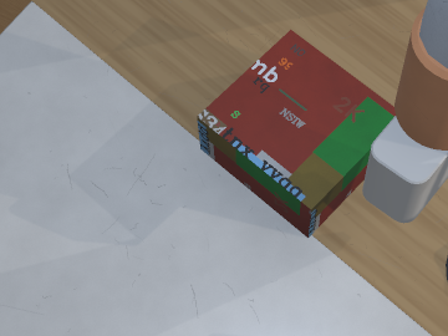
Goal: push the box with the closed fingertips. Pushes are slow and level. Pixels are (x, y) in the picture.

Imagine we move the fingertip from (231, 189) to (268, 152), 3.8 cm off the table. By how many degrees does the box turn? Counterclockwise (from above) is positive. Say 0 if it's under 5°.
0
